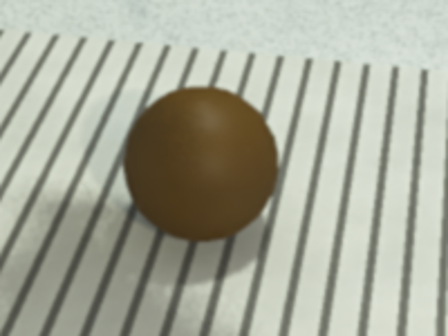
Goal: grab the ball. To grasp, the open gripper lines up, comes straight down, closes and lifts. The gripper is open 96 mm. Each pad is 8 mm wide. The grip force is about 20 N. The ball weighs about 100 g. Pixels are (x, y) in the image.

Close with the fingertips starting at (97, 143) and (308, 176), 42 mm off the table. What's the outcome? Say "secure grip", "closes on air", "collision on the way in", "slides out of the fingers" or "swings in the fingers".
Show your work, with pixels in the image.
Way in: clear.
The fingers overlap it by 27 mm from their tips.
Width at the pads: 66 mm
Once gripped, the pads press on it about 15° from head-on.
Weight: about 100 g
Center of mass: (201, 163), 8 mm horizontally from the middle of where it's gripped
The pads can hold that.
Answer: secure grip
